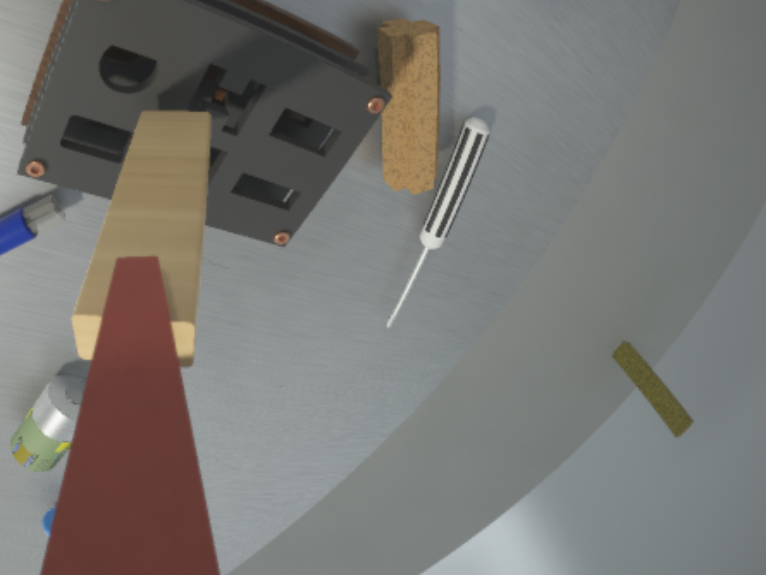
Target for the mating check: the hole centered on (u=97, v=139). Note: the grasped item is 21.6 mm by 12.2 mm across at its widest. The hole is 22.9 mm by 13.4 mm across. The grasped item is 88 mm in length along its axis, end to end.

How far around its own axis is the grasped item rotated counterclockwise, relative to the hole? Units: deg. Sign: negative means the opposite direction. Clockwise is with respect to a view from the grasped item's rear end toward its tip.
26
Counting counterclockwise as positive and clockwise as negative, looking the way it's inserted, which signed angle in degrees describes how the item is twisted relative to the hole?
26°
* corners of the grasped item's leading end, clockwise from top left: (140, 110), (210, 112), (210, 147), (142, 145)
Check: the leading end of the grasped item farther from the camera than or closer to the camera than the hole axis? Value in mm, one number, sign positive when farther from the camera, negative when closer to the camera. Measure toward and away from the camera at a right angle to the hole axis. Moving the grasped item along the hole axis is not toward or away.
-6.3
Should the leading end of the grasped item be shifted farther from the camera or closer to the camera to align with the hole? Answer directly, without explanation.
farther
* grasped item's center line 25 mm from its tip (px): (168, 168)
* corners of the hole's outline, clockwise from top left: (71, 113), (136, 133), (121, 164), (58, 146)
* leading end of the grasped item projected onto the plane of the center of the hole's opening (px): (172, 113)
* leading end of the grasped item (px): (175, 129)
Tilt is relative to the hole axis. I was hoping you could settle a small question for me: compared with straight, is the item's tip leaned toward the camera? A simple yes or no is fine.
No
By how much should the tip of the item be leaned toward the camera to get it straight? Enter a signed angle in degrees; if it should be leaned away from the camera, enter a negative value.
7°
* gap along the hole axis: 9.8 mm
